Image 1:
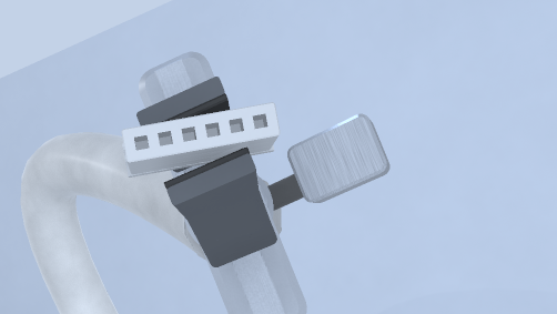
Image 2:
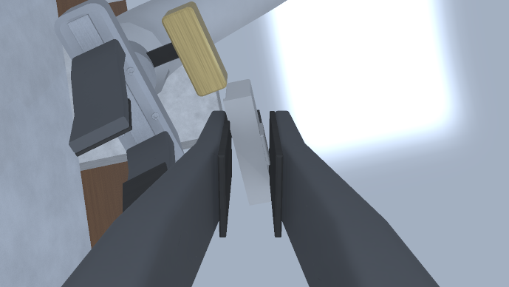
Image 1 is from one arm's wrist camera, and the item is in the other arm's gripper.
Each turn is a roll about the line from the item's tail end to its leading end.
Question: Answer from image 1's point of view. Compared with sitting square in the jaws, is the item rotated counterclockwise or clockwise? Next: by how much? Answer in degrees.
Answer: 12° clockwise

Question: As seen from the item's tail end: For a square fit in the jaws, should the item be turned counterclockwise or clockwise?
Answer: clockwise

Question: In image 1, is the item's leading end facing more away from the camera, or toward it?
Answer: toward

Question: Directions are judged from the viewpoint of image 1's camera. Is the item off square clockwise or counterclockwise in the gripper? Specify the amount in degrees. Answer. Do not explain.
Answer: 12° clockwise
